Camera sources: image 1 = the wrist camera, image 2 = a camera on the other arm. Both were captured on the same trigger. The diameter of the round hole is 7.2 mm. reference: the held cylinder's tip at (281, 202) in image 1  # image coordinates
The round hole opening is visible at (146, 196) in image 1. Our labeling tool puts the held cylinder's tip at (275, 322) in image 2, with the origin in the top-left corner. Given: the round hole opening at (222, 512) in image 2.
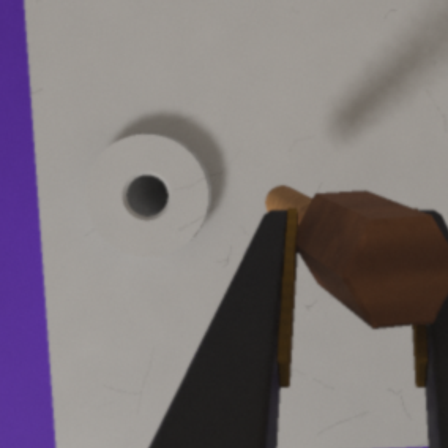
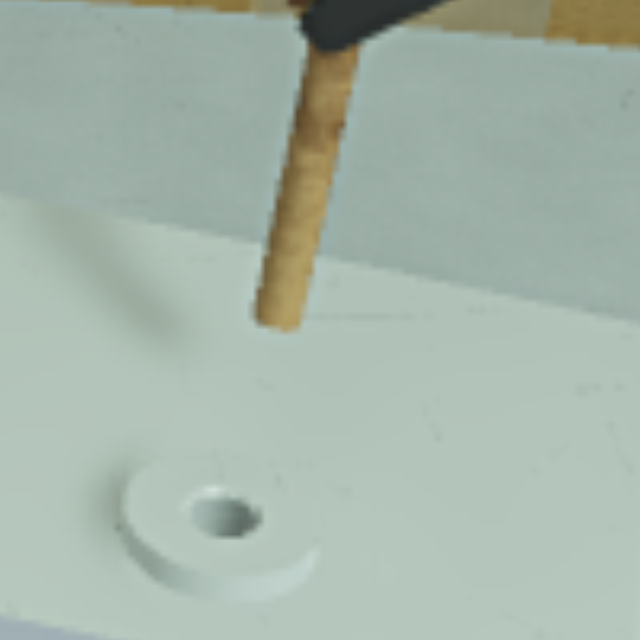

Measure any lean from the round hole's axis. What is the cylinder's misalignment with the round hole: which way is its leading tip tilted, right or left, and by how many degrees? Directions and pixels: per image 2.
Left, 2.4 degrees
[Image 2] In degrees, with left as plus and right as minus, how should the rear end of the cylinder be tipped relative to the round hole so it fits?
+2.4°
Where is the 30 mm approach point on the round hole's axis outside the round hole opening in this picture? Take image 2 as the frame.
(263, 277)
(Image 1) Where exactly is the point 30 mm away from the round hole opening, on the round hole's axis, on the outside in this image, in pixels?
(102, 218)
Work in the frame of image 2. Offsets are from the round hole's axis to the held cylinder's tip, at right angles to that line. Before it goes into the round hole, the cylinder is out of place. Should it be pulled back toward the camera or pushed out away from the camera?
Pulled back
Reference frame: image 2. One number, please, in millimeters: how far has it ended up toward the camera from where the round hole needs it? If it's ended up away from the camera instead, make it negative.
-23.4 mm
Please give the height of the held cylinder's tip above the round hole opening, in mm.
8.8
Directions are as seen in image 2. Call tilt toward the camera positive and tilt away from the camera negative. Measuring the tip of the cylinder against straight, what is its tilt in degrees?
+16.1°
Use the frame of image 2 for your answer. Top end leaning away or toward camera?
away
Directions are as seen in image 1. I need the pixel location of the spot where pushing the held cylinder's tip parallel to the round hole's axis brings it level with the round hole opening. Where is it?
(285, 196)
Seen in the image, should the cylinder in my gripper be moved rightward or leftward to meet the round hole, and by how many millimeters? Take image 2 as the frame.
Leftward, 2.1 mm
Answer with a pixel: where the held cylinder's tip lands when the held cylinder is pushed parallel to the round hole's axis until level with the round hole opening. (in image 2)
(264, 387)
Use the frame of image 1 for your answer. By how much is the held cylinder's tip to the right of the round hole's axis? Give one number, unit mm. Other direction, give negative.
23.5
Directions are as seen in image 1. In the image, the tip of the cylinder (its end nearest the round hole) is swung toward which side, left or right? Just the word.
left
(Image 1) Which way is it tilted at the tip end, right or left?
left
